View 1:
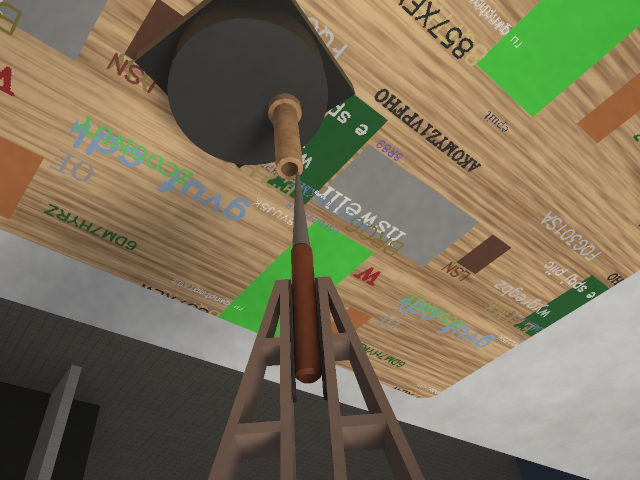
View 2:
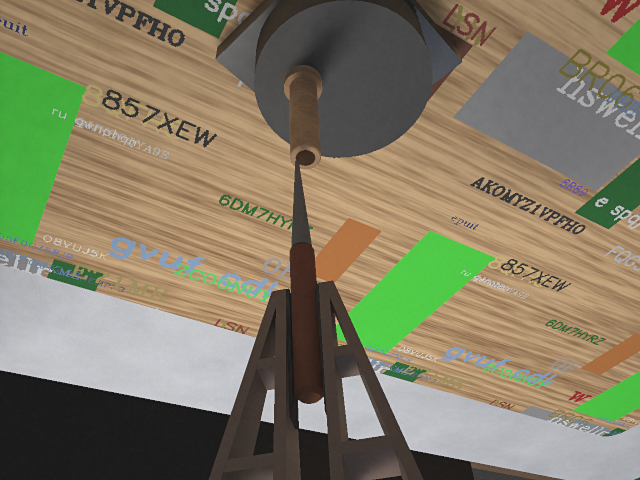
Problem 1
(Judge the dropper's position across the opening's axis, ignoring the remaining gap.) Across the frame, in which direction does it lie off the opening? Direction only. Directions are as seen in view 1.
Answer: right
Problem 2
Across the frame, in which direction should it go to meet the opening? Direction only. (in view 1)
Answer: left
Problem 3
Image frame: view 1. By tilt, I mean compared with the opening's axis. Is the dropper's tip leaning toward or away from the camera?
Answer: It's leaning toward the camera.
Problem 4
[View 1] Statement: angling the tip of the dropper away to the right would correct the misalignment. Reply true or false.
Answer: false
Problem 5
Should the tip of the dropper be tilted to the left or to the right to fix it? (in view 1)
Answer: The tip should be tilted to the left.
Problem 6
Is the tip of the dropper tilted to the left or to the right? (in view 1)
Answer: The tip is tilted to the right.
